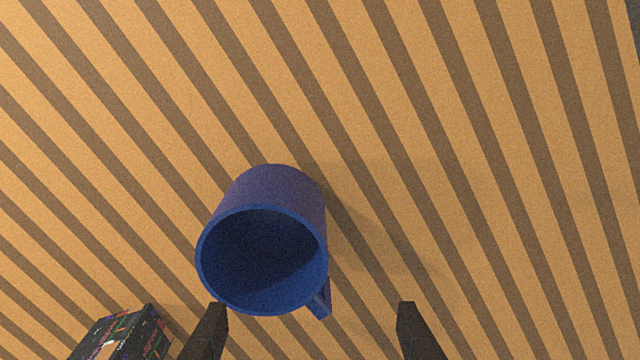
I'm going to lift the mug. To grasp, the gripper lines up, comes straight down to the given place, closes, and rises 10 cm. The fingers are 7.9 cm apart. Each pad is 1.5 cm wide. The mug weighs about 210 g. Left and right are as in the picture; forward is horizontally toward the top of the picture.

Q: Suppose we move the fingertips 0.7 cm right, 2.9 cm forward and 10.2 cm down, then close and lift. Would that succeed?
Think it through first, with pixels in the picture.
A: Open fingertips: [268, 180] and [377, 180]
Their height above the table: 2.9 cm
Way in: a finger hits the mug at [257, 209].
Answer: No

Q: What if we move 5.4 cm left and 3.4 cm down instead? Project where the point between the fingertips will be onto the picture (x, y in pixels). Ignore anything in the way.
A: [217, 272]

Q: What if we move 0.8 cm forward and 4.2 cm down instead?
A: [312, 251]

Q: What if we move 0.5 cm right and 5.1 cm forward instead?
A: [322, 218]

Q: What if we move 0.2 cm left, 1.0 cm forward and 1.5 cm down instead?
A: [307, 278]

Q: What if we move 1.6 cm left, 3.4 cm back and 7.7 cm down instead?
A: [291, 274]

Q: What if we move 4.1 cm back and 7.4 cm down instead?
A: [313, 285]

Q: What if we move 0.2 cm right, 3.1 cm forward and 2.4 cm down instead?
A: [316, 232]
